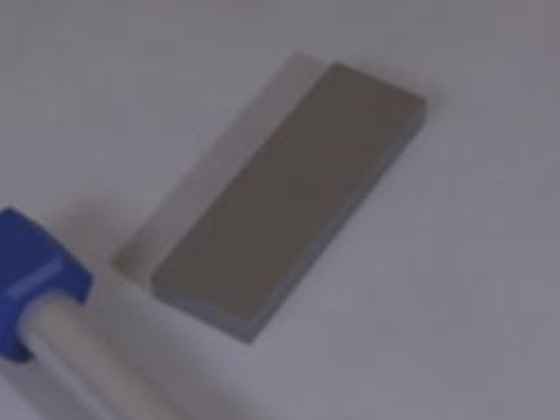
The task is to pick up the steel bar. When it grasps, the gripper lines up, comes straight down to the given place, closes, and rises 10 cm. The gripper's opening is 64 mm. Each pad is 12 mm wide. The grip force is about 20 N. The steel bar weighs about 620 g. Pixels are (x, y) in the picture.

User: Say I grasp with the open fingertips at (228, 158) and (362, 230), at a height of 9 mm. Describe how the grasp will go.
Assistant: It's held firmly, and lifts cleanly.
